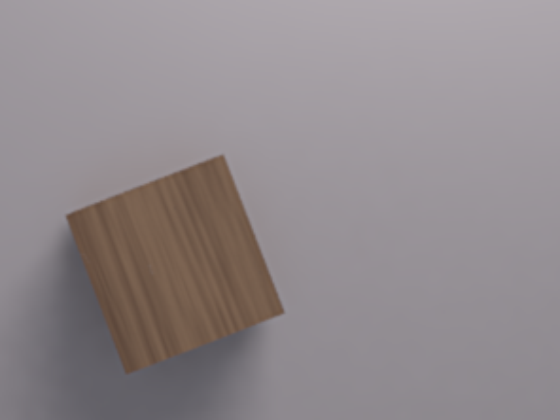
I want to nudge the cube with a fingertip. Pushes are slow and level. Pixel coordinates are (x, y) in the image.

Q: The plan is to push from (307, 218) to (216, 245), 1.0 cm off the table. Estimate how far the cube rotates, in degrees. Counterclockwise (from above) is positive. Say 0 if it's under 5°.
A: 0
